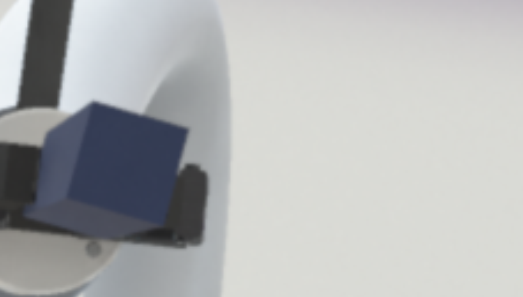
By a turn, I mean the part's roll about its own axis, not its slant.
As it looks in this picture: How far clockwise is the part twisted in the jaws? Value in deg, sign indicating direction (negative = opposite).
9
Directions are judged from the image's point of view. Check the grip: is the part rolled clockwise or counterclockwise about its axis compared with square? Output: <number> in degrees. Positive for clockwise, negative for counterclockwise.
9
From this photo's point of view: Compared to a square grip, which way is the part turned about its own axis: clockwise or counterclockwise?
clockwise
